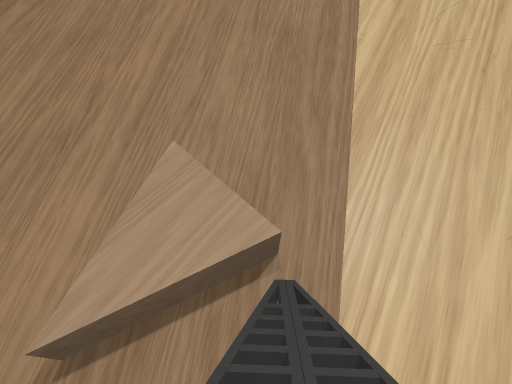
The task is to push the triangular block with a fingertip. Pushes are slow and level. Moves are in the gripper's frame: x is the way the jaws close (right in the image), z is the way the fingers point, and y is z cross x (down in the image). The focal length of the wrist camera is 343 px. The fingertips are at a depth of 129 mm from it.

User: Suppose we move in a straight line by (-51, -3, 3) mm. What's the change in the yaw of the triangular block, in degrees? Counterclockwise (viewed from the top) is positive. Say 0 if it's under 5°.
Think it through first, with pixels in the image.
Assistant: The push goes from (284, 286) to (150, 271).
In the image, it goes mostly left.
The center of mass is at (174, 242).
The push's line passes below the center of mass.
Pushing left, below the center of mass, turns it clockwise.
Answer: -18

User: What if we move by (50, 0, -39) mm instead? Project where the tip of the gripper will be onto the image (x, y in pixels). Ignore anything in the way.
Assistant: (486, 364)

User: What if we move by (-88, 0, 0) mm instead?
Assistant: (52, 278)

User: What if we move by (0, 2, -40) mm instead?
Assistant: (293, 365)

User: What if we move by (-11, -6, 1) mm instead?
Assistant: (254, 270)
